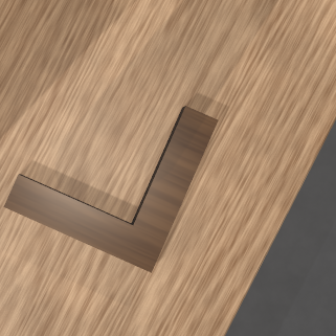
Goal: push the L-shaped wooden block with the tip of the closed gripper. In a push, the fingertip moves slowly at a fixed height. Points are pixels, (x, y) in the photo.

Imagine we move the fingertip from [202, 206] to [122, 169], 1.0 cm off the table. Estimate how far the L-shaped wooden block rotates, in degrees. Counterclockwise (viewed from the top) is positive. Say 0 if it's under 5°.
28
